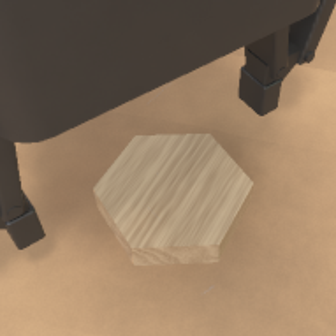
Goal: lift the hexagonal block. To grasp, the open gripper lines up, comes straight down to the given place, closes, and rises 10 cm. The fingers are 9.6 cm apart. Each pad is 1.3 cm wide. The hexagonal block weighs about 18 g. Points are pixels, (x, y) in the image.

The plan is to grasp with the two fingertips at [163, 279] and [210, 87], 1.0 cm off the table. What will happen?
It's held firmly, and lifts cleanly.
